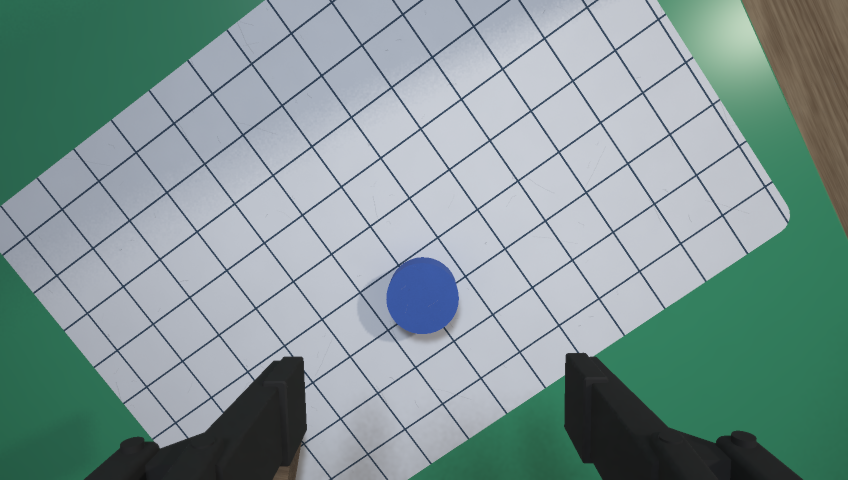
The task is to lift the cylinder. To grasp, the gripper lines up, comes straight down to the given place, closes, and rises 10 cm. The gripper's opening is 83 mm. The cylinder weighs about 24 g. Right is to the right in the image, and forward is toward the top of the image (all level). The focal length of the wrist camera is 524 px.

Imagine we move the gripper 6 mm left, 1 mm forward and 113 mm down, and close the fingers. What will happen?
The fingers miss it, and close on air.

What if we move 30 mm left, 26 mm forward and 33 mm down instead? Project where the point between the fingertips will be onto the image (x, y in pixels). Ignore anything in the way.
[356, 291]

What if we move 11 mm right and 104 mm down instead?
[455, 309]

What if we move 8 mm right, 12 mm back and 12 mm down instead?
[457, 412]
